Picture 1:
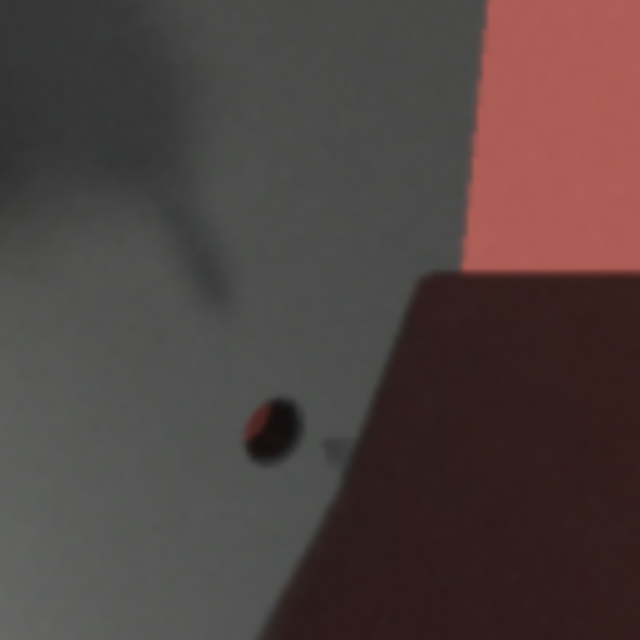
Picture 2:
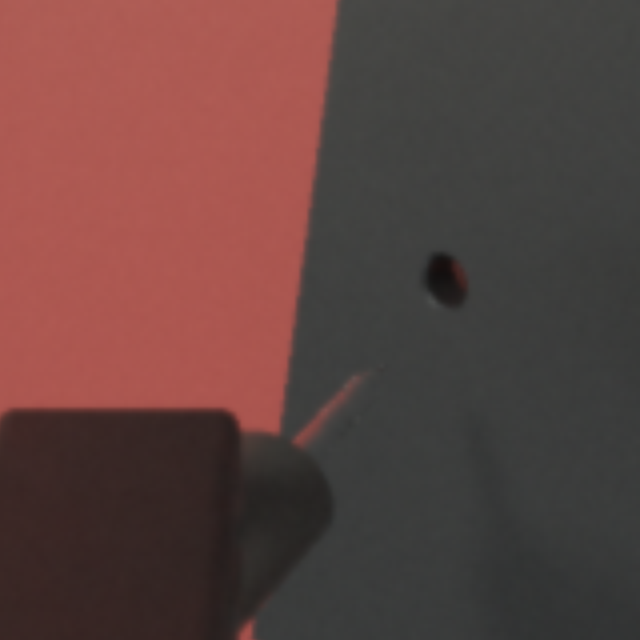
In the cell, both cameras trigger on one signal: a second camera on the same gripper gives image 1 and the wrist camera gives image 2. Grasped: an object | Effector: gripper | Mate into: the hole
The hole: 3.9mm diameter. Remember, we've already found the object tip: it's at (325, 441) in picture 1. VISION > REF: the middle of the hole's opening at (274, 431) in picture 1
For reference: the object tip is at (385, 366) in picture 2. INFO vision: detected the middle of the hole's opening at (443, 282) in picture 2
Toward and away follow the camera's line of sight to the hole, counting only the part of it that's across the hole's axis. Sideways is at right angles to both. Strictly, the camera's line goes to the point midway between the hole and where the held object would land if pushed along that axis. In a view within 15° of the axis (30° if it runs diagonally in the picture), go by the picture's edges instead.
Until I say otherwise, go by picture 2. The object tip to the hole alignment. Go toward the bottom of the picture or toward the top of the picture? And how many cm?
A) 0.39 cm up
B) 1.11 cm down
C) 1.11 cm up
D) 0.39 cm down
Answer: A
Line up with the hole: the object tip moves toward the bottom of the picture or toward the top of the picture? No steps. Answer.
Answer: Up
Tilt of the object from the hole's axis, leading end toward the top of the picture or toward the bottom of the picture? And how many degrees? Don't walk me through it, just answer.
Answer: 16° up
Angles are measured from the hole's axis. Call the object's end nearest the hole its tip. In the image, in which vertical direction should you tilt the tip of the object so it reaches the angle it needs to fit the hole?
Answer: Down
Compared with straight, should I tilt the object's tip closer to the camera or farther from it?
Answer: Closer to the camera.
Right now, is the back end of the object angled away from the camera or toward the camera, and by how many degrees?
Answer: Toward the camera, 7 degrees
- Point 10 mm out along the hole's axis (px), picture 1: (369, 487)
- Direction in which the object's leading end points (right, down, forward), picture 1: [-0.48, -0.13, 0.87]
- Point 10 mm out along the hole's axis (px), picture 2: (352, 318)
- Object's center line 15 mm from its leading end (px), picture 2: (282, 478)
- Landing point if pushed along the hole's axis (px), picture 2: (465, 332)
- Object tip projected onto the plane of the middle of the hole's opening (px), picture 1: (241, 393)
